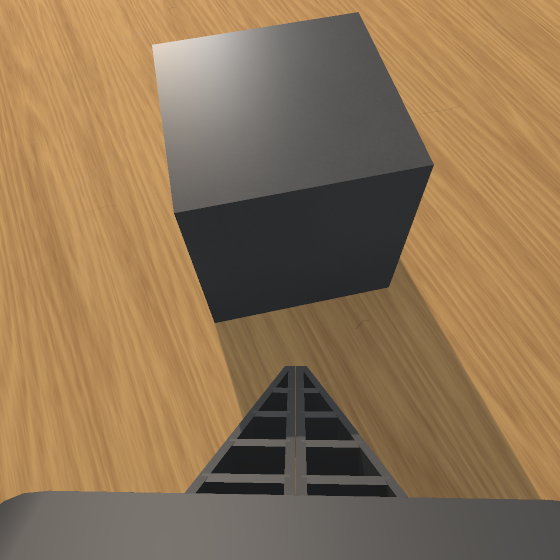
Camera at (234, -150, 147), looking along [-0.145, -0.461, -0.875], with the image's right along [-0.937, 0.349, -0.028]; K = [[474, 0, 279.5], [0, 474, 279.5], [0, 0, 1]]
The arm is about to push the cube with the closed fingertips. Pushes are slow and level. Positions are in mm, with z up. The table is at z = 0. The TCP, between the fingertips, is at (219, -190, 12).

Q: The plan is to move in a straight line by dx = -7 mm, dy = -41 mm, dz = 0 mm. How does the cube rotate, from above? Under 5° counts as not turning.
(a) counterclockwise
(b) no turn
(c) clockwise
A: c

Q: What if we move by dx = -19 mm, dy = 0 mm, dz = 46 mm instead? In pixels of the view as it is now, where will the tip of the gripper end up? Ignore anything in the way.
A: (380, 279)

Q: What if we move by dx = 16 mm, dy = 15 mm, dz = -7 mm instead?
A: (262, 452)

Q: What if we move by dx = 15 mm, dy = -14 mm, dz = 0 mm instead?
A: (233, 350)

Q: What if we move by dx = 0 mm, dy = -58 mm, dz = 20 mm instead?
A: (227, 186)

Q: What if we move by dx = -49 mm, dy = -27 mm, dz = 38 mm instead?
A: (431, 172)
